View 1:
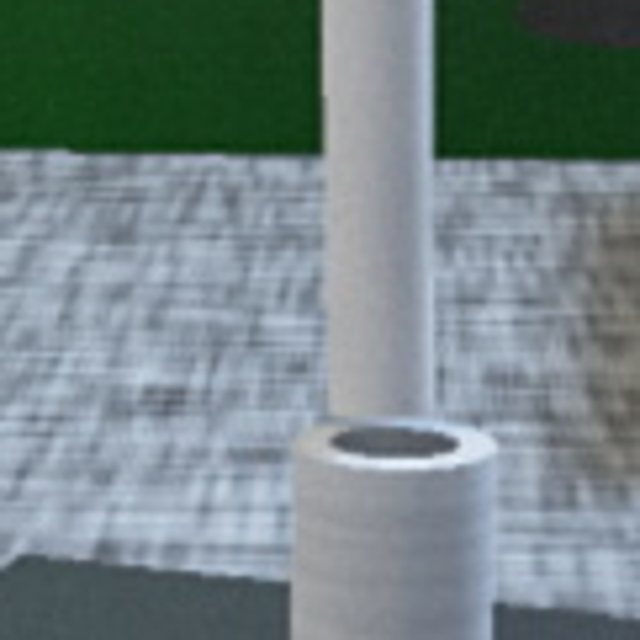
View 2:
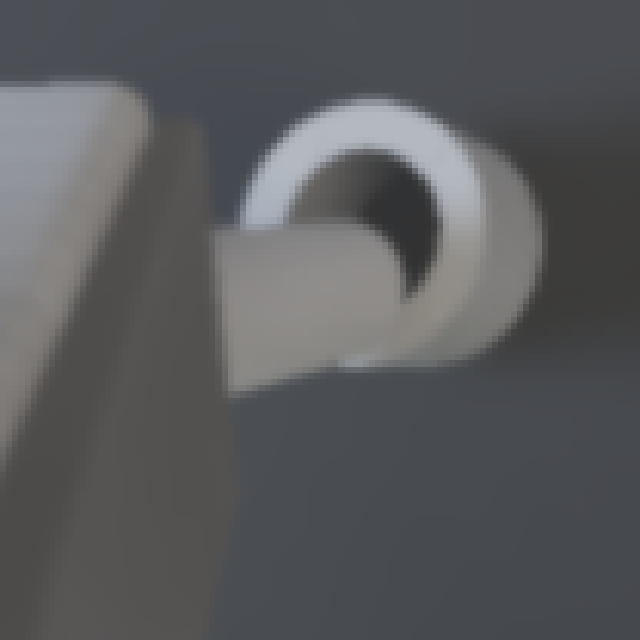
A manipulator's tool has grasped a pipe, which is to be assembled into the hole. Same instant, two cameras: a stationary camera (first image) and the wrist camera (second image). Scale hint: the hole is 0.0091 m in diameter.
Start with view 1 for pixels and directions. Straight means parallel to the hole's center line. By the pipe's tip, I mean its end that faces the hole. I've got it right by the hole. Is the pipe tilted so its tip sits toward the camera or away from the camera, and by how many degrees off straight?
Tip toward the camera, 3°

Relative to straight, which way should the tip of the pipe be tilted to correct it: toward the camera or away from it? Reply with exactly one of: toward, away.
away

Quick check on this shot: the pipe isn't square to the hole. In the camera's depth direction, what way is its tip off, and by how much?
Toward the camera, 3°

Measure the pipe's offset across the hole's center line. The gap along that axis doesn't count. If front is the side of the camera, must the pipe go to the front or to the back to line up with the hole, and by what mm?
To the front, 3.1 mm.

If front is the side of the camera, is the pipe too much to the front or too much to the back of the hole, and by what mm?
Too much to the back, 3.1 mm.

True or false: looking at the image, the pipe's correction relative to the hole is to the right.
True

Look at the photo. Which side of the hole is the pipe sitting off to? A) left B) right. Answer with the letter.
A

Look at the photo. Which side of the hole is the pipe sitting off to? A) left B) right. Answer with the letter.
A

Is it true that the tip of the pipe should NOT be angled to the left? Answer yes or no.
no

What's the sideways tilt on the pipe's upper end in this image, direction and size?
Left, 2°

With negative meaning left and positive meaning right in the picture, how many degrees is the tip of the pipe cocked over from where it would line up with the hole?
2°
